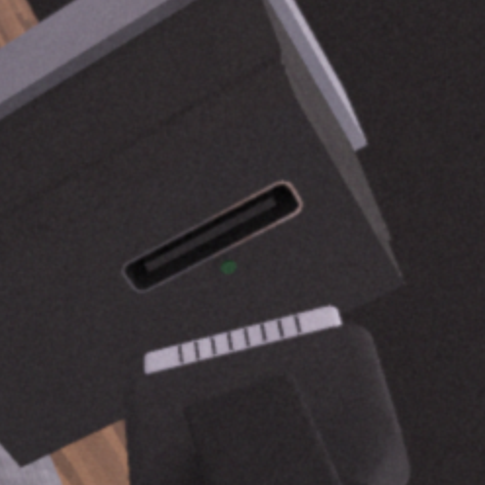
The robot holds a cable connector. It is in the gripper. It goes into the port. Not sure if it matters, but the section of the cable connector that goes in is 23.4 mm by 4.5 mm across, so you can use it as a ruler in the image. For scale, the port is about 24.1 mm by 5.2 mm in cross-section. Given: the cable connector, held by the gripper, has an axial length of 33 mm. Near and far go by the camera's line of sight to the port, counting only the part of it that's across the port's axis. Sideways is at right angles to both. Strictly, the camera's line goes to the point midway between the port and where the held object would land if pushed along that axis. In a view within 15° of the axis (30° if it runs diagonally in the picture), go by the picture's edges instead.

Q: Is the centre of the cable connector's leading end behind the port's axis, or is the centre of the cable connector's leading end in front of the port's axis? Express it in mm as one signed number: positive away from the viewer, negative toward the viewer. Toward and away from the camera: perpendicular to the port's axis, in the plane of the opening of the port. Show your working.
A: Leading end at [240, 343], port at [209, 238]
Gap along the axis ≈ 21.7 mm
Pushed straight in, it lands at [216, 244]
Its miss has a component of 7.7 px away from the viewer
Scale that way ≈ 6.1 px/mm
Offset = 7.7 / 6.1 = 1.3 mm
Answer: 1.3

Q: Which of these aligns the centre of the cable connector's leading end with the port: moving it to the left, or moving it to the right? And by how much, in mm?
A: Left, 0.6 mm

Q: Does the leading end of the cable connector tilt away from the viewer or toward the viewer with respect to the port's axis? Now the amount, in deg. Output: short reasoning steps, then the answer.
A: If it were straight, the cable connector would be seen about 39° from end-on
It's seen about 36° from end-on
Its rear end leans 39 - 36 = 3° toward the viewer, so its leading end points away from the viewer
Answer: Away, 3 deg

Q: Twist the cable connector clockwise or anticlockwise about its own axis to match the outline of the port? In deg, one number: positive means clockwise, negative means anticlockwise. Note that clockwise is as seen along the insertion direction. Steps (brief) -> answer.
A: Across its leading end, its midline runs from [146, 367] to [338, 318]
Matched to the port, that would run from [155, 383] to [331, 300]
So it's rolled about 14° clockwise
Answer: -14

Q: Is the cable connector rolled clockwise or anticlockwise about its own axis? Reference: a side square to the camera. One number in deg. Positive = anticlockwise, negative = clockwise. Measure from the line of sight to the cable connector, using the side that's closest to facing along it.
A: 5

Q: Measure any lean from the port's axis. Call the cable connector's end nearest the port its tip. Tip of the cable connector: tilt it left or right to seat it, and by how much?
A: Left by 2°

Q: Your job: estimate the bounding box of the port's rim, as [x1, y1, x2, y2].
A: [124, 183, 298, 290]

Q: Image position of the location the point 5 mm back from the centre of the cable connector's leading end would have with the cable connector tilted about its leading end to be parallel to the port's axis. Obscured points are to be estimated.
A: [247, 368]
